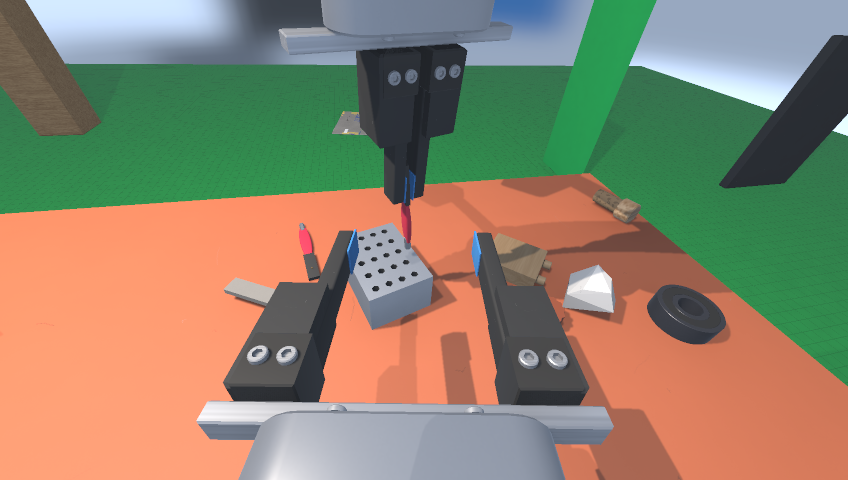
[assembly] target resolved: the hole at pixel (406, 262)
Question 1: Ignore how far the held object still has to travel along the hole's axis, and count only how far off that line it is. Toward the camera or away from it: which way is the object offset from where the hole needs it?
Away
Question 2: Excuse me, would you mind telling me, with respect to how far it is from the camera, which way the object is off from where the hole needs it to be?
Too far from the camera
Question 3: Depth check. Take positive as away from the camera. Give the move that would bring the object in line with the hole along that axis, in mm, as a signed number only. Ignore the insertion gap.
-7.4
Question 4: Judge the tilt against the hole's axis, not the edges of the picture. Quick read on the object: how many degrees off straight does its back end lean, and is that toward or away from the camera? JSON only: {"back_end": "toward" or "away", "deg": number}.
{"back_end": "toward", "deg": 9}
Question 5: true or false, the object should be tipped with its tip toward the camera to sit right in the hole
true
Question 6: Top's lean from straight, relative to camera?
9° toward the camera.
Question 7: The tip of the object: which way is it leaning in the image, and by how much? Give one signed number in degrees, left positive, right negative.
-3°
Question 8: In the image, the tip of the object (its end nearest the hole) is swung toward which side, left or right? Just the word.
right
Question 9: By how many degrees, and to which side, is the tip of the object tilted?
3° to the right
